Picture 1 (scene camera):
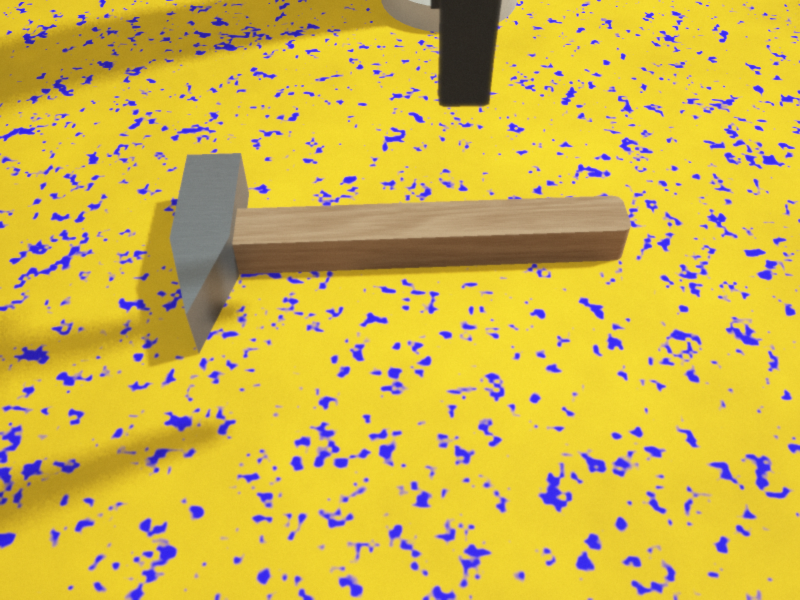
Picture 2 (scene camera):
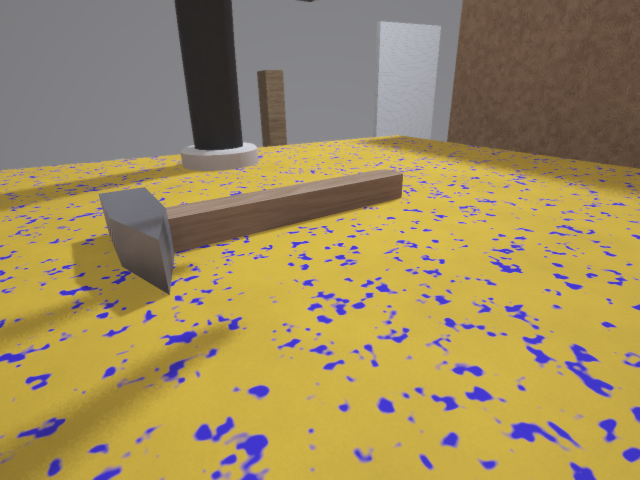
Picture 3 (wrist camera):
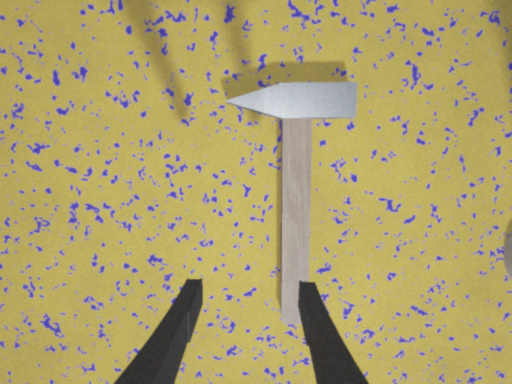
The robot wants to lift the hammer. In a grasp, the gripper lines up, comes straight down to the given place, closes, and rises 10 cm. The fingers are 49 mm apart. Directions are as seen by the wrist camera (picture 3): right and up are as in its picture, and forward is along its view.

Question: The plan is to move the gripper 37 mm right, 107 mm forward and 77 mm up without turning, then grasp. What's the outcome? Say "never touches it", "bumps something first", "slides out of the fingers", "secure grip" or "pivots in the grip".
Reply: secure grip

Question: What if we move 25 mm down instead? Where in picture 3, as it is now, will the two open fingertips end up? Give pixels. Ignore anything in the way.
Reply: [202, 339] and [298, 341]

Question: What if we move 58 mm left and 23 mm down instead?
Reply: [89, 335] and [184, 337]

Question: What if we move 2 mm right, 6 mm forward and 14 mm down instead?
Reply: [208, 314] and [300, 316]

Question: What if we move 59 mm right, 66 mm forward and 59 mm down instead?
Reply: [301, 345] and [369, 347]
